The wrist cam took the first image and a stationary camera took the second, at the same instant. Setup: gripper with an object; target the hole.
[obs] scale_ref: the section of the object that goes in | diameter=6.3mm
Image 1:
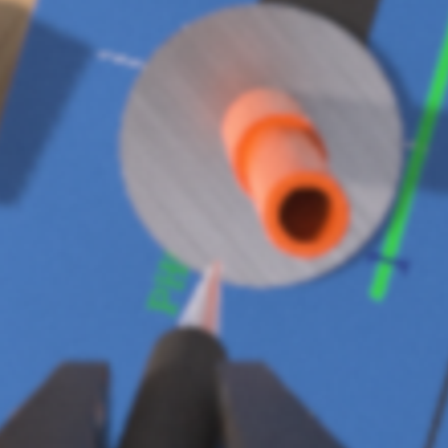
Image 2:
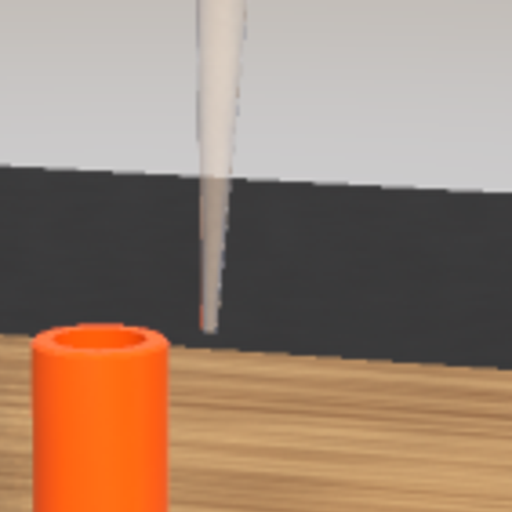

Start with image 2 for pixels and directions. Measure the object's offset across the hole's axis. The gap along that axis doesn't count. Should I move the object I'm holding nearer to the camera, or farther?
I should move it farther.

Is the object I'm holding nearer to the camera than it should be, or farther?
It's nearer than it should be.

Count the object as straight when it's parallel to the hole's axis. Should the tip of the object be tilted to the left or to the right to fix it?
The tip should be tilted to the right.

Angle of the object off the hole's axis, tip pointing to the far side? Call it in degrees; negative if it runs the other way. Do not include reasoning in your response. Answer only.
5.5

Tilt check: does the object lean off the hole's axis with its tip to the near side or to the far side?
far side

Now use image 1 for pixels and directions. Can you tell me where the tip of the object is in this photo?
(216, 264)

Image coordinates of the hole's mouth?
(306, 214)

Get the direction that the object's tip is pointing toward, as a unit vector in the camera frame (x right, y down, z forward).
[0.10, 0.00, 0.99]

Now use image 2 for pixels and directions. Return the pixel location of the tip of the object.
(209, 330)

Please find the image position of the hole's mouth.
(99, 338)

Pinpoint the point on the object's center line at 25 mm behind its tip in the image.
(219, 58)

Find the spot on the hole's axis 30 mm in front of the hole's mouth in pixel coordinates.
(97, 16)

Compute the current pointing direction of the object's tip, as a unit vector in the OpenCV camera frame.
[-0.02, 0.93, 0.36]

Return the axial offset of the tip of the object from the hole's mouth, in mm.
3.2 mm

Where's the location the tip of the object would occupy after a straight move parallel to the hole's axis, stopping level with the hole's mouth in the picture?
(209, 364)

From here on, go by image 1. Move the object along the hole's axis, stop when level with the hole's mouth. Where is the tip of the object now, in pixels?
(215, 259)
